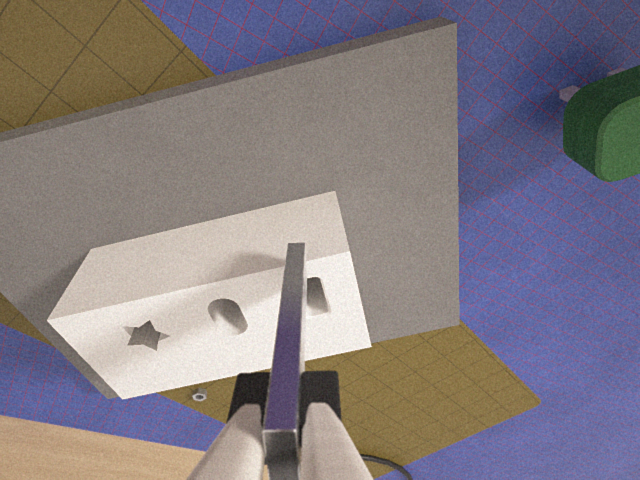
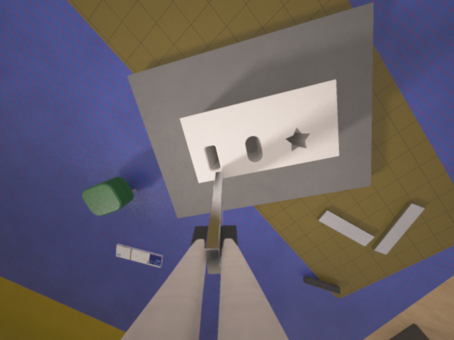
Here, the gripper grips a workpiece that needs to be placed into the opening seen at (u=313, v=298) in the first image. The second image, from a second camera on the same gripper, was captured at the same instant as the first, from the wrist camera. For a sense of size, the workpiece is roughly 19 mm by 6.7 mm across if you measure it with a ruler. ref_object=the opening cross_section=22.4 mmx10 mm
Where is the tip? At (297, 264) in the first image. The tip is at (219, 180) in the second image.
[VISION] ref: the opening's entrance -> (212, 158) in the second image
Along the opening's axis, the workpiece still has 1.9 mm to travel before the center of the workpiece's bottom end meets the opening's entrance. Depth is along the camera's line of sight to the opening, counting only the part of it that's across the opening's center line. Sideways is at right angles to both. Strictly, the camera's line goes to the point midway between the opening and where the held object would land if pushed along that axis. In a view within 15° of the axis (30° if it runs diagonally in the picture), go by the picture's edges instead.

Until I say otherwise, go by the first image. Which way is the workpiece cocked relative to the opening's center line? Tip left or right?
Right
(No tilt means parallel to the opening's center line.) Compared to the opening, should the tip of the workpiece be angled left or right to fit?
Left.
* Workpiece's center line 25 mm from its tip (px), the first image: (294, 302)
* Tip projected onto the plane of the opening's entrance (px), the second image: (219, 180)
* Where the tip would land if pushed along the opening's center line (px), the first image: (297, 261)
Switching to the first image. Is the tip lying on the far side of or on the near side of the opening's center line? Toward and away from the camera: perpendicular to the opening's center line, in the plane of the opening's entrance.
Near side
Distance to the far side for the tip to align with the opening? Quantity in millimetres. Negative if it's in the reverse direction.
21
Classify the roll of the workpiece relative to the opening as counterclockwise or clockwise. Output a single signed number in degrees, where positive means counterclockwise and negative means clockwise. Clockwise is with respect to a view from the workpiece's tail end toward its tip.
-12
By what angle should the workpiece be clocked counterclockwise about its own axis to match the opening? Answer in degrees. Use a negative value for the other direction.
12
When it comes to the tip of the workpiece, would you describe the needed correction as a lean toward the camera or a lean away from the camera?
Toward
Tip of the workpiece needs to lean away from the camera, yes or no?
No
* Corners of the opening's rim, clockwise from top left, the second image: (204, 147), (215, 144), (221, 168), (210, 170)
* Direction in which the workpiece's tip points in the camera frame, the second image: [-0.01, -0.45, 0.89]
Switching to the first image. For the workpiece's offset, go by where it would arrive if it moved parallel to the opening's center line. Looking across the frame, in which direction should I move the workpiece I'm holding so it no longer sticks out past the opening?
To the right.
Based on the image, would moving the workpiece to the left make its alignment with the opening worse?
Yes
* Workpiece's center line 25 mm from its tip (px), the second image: (218, 196)
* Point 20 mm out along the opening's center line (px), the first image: (317, 336)
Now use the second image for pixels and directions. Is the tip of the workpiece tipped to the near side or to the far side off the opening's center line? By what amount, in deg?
7° to the near side
